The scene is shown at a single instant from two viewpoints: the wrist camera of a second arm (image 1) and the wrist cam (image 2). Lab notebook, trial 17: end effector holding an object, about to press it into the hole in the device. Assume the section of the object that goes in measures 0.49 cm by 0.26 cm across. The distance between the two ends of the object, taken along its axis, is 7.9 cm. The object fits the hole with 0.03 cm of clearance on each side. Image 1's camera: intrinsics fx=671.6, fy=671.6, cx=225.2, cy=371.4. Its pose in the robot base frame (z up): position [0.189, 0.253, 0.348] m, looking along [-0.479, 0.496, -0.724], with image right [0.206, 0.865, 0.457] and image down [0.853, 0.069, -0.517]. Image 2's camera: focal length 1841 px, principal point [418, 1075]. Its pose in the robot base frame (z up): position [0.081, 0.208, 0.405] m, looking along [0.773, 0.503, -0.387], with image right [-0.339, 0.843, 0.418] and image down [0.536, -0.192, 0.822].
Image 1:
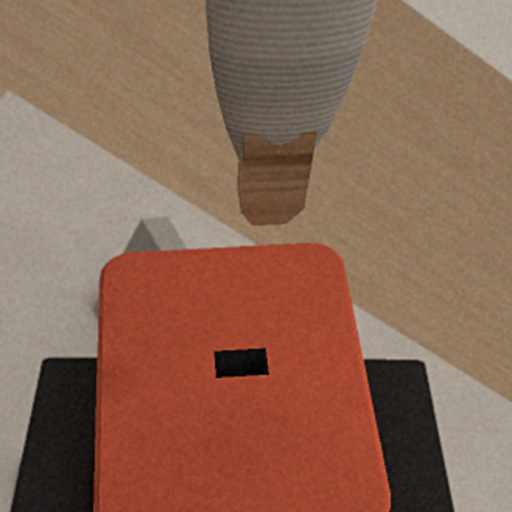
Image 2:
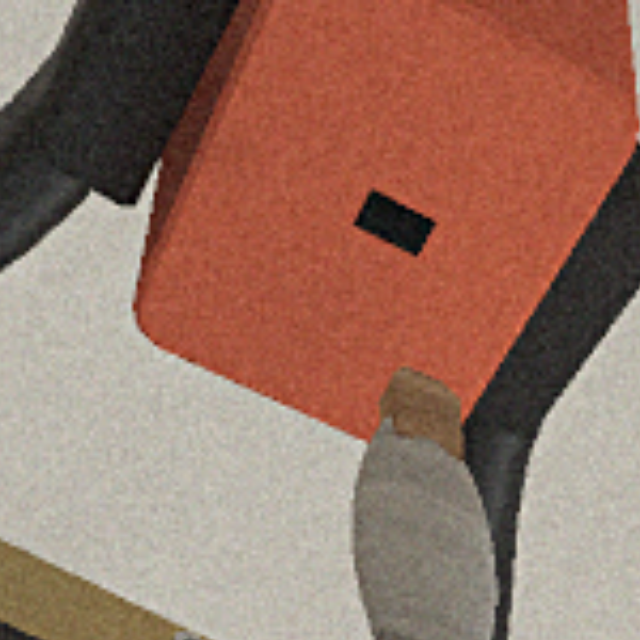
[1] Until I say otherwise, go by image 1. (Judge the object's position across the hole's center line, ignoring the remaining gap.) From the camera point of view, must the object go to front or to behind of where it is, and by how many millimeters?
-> To front, 1.6 mm

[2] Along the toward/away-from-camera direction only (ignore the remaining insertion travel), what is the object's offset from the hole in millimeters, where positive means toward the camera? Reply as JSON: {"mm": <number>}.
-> {"mm": -1.6}

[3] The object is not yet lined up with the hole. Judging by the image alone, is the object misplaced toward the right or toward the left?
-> Toward the right

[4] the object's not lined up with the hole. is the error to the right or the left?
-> to the right

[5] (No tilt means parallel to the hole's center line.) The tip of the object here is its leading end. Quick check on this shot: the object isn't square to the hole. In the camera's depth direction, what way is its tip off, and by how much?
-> Toward the camera, 3°
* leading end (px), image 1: [268, 218]
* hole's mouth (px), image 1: [241, 362]
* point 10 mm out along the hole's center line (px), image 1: [243, 308]
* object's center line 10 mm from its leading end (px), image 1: [279, 111]
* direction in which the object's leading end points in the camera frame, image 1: [-0.03, 0.53, 0.85]
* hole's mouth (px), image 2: [394, 223]
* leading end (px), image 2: [418, 381]
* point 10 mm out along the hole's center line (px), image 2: [390, 299]
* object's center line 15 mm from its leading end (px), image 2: [423, 516]
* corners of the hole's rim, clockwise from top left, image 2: [371, 188], [437, 221], [417, 258], [351, 225]
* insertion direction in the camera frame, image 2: [0.02, -0.82, 0.58]
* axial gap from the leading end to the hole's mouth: 20.4 mm
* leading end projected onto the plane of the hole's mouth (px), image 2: [424, 219]
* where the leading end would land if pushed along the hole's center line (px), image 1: [256, 350]

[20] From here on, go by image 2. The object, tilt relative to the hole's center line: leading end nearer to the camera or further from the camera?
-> further
